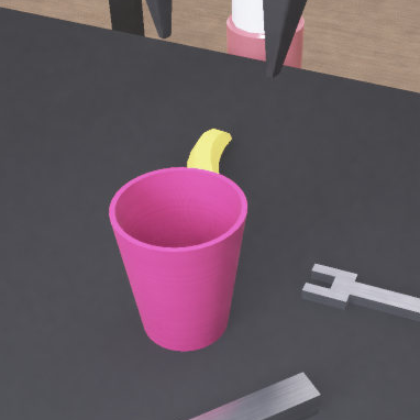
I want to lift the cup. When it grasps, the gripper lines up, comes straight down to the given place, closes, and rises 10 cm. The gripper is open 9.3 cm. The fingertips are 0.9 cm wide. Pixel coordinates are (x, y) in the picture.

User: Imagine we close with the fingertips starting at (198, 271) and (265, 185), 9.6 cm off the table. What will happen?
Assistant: It slips out as the fingers close.
